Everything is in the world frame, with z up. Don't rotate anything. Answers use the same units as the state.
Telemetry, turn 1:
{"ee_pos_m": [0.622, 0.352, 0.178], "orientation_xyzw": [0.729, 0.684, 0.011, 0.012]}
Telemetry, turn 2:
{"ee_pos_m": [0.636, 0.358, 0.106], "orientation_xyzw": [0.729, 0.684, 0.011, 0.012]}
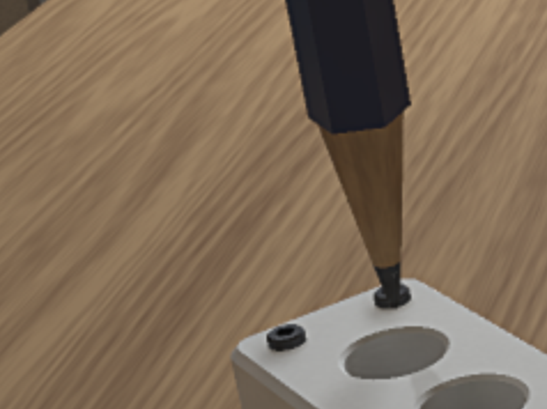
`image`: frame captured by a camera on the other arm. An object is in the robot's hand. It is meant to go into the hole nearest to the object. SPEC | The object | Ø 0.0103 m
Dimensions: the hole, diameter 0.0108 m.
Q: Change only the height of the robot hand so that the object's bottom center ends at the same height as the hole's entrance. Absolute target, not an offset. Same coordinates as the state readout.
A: [0.636, 0.358, 0.102]
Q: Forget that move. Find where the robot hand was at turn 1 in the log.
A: [0.622, 0.352, 0.178]
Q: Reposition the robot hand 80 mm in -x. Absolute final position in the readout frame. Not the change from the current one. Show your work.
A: Now at [0.636, 0.358, 0.106]
Move by [-0.080, 0.000, 0.000]
x: 0.636 - 0.080 = 0.556
y: 0.358 + 0.000 = 0.358
z: 0.106 + 0.000 = 0.106
Answer: [0.556, 0.358, 0.106]
